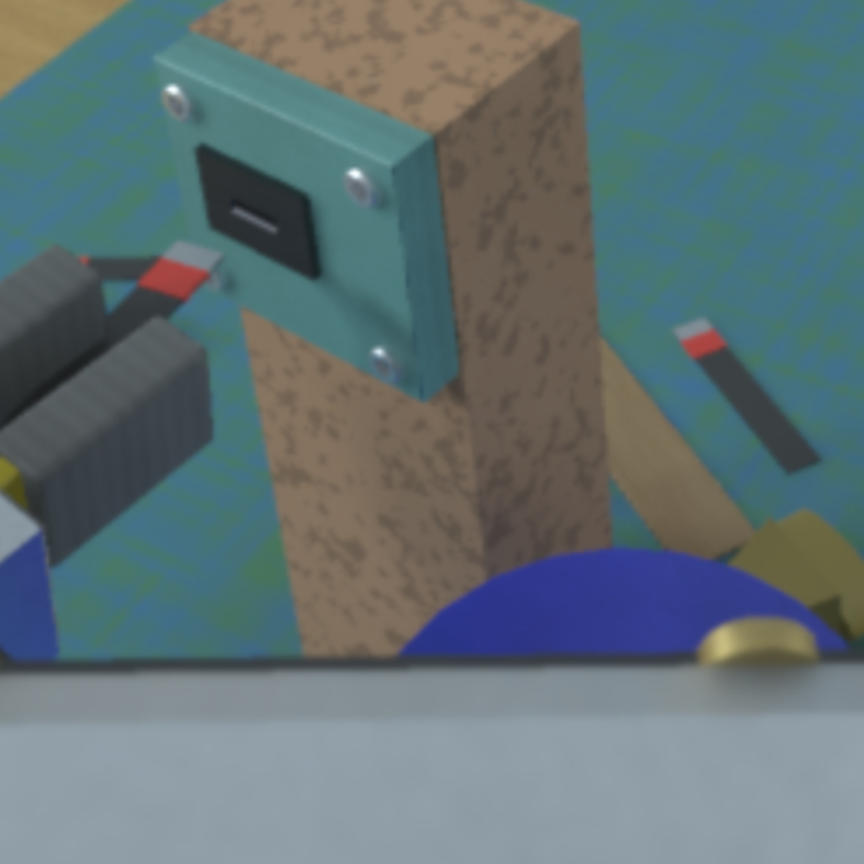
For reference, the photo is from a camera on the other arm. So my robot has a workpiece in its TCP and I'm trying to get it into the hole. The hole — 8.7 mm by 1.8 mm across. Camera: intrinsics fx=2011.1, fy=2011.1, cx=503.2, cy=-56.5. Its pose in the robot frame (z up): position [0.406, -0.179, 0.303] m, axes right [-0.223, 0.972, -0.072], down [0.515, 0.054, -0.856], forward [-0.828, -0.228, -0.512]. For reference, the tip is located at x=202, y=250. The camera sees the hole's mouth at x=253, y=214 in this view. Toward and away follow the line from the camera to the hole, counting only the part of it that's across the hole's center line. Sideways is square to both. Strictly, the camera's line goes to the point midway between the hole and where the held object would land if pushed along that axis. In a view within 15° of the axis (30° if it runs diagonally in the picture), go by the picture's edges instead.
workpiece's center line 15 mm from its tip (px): x=139, y=316
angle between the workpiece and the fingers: 12 degrees
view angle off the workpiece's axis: 54 degrees
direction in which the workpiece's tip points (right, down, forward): [0.46, -0.49, 0.74]
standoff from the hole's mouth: 11 mm
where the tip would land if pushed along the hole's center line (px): x=257, y=208

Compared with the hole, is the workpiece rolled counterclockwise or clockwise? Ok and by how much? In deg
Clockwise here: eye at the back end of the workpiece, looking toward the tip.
Unclear from this view: probably between 13 degrees clockwise and 17 degrees counterclockwise. A closer look or another angle would help.

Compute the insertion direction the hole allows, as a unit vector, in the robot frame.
[-0.90, 0.44, 0.00]

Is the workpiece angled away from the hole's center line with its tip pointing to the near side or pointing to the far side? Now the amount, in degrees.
8 degrees to the far side

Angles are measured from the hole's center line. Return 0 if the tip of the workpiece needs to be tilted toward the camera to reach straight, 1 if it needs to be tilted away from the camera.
0

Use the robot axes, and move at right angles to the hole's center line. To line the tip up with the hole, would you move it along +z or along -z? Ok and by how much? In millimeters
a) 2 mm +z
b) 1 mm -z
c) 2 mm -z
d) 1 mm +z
c

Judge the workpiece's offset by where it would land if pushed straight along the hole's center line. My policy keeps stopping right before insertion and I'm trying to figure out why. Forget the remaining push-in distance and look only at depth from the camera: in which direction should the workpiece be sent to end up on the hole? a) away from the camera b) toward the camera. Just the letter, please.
a

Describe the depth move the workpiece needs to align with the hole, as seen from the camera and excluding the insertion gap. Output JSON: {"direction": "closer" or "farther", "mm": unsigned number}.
{"direction": "farther", "mm": 2}

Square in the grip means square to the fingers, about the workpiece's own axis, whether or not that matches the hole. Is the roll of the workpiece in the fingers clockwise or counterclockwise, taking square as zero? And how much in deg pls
Unclear from this view: somewhere between 10 degrees clockwise and 20 degrees counterclockwise. I'd look again from closer, or from another side.

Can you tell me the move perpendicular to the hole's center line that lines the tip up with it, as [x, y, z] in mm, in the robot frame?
[-0.6, -1.1, -1.7]
